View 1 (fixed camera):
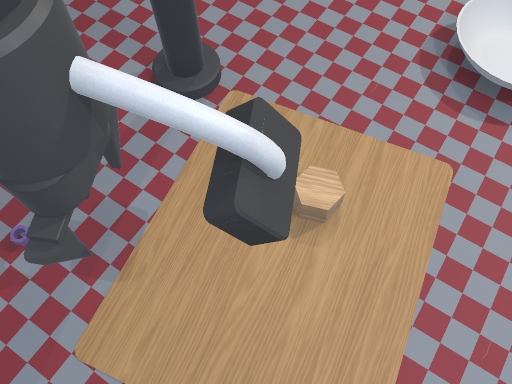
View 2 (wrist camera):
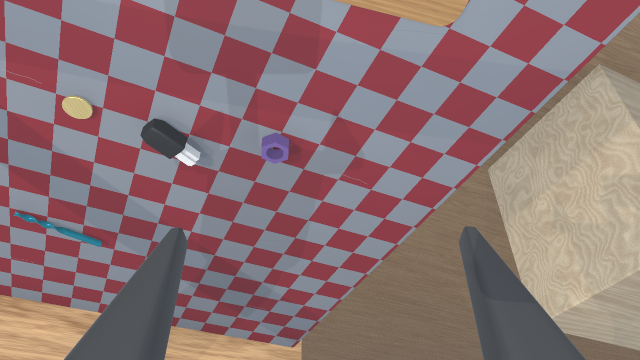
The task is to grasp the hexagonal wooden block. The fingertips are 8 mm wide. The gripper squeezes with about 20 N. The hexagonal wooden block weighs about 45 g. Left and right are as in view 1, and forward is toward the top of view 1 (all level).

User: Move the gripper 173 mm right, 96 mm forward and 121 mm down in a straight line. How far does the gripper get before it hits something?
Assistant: All the way
